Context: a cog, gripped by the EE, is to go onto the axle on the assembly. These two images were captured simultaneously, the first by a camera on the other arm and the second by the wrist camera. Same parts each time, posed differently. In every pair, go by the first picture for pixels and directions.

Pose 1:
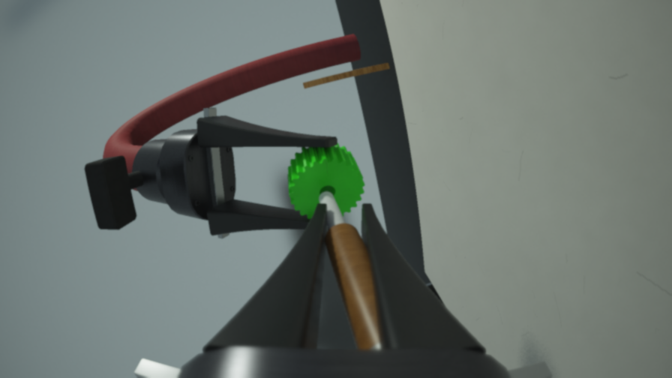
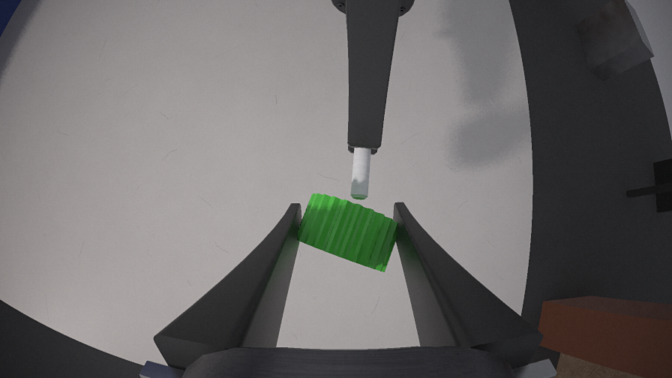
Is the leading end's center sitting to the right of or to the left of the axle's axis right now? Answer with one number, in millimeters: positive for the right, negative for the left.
+2.1
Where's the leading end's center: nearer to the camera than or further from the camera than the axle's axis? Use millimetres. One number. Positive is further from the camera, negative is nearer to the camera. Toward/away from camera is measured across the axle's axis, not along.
-0.2
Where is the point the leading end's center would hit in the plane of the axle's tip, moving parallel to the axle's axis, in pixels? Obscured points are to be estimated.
(329, 196)

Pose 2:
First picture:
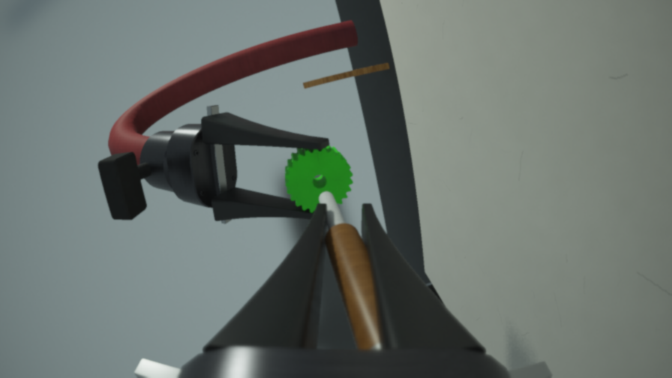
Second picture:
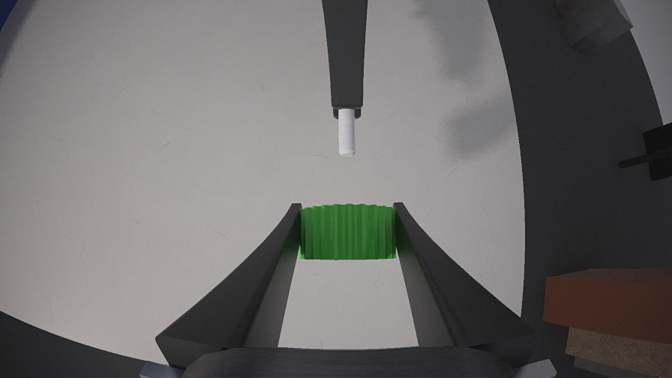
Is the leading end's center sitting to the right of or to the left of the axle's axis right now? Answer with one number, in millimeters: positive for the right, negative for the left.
0.0
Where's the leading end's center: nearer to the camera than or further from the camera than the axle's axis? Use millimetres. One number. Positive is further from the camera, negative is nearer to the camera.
0.0
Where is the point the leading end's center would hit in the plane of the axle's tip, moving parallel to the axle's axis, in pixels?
(325, 197)
